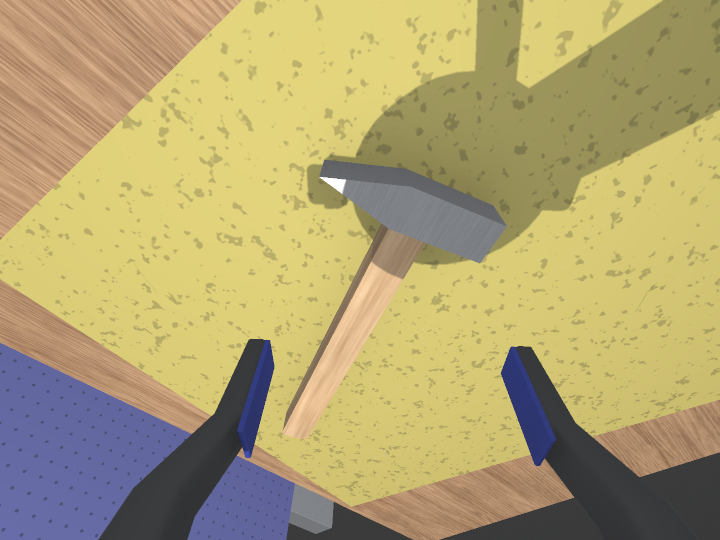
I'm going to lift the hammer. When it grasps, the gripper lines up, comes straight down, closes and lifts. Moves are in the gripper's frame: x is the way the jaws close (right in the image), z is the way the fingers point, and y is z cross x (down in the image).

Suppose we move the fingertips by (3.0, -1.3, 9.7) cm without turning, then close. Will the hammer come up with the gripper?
No.
